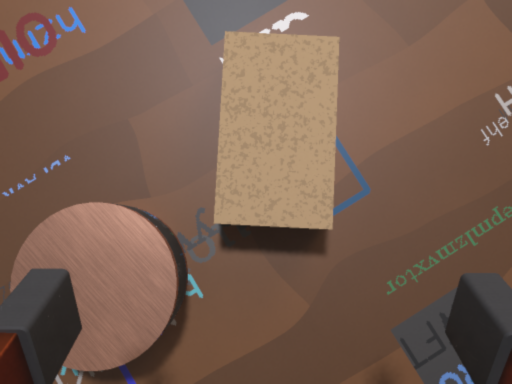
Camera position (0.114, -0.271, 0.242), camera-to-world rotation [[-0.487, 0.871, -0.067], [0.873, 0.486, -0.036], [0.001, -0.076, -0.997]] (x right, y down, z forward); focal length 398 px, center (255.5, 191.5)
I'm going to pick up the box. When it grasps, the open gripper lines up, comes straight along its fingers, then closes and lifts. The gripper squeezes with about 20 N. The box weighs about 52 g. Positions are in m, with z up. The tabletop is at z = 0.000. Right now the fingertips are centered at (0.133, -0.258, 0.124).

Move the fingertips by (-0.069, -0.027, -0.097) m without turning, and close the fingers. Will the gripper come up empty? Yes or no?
No

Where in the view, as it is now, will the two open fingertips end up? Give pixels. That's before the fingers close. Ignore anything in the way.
(178, 130) and (377, 132)

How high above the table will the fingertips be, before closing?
0.026 m
